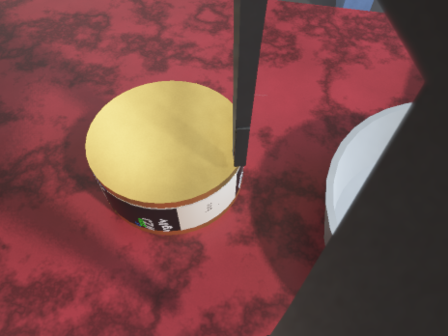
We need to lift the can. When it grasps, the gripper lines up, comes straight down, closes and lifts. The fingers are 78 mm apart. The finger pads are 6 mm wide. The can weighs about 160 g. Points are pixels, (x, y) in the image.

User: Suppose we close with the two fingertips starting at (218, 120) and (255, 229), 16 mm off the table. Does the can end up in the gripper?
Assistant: No.
